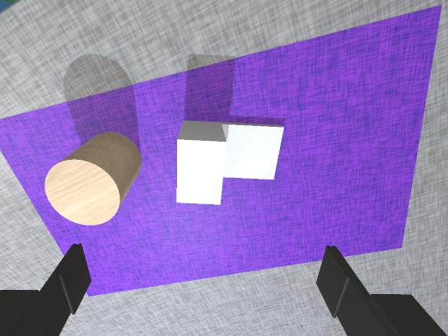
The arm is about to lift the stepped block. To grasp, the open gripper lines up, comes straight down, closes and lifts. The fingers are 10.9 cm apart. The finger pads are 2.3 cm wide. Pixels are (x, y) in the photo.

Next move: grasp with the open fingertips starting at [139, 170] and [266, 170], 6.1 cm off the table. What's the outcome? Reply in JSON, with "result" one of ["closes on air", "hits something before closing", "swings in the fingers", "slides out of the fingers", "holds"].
{"result": "holds"}
